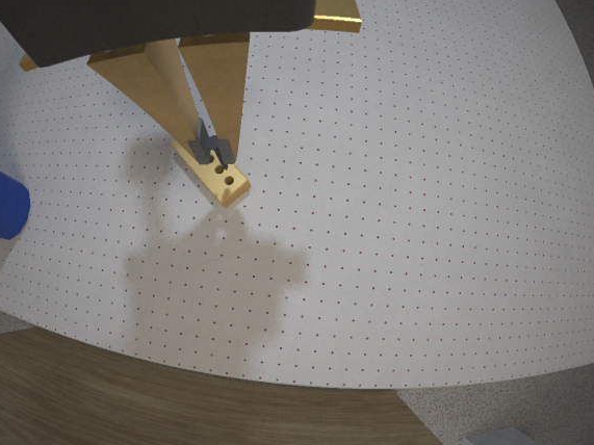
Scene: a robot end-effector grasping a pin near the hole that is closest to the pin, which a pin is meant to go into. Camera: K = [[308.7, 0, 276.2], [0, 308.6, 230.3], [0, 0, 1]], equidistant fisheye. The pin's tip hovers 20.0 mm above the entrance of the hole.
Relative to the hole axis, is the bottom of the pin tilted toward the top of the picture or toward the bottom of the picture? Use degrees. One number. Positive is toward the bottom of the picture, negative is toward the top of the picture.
+3
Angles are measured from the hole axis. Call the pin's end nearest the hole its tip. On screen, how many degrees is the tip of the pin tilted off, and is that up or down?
3°, down
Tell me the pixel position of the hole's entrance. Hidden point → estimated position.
(229, 180)
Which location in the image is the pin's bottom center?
(226, 169)
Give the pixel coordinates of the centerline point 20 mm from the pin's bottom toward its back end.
(221, 158)
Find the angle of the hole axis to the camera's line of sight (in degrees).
20°
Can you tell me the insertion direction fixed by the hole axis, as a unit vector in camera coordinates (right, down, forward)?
[0.03, 0.13, 0.99]
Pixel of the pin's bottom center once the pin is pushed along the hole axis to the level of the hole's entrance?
(231, 177)
